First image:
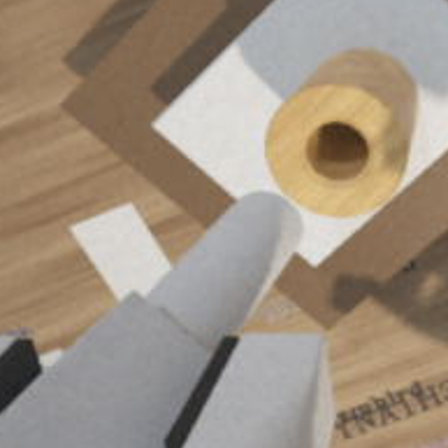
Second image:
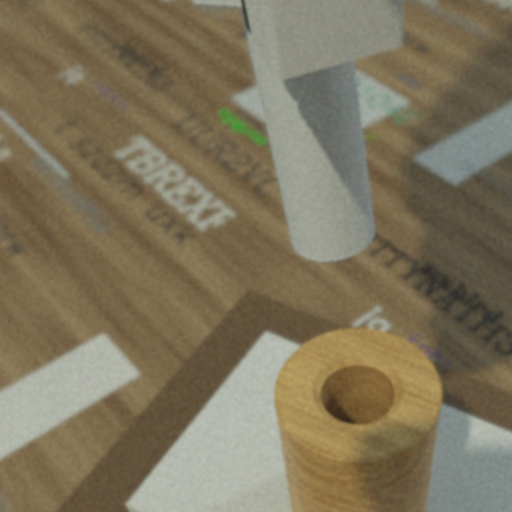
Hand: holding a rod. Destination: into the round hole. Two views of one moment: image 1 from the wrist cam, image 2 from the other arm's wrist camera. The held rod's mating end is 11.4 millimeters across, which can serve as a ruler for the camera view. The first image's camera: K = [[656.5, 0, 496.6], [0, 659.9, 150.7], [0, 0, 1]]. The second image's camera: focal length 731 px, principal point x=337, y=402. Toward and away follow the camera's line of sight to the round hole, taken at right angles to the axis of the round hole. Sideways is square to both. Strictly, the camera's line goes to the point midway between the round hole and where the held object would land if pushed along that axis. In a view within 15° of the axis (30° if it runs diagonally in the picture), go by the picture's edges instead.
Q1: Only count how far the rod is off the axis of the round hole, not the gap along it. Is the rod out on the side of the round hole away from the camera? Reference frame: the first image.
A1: Yes
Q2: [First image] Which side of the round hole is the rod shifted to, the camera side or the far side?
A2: The far side, 4.0 mm.
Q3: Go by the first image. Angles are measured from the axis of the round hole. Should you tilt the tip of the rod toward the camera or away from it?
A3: away
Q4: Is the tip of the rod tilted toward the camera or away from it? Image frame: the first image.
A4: toward
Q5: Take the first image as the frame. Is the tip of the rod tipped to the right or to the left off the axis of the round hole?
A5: right
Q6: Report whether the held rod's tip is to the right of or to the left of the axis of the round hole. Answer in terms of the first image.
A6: left
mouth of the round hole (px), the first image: x=336, y=154
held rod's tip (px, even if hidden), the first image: x=270, y=220
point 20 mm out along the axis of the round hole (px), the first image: x=314, y=194
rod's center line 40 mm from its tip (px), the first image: x=107, y=418
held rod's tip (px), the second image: x=334, y=243
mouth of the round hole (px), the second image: x=357, y=389
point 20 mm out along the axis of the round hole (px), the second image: x=357, y=301
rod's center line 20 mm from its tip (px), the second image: x=310, y=100
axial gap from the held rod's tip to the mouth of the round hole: 26.6 mm
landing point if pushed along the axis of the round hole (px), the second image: x=339, y=367
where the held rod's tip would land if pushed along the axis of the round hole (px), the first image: x=308, y=161
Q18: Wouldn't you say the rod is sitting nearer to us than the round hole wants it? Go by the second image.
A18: No
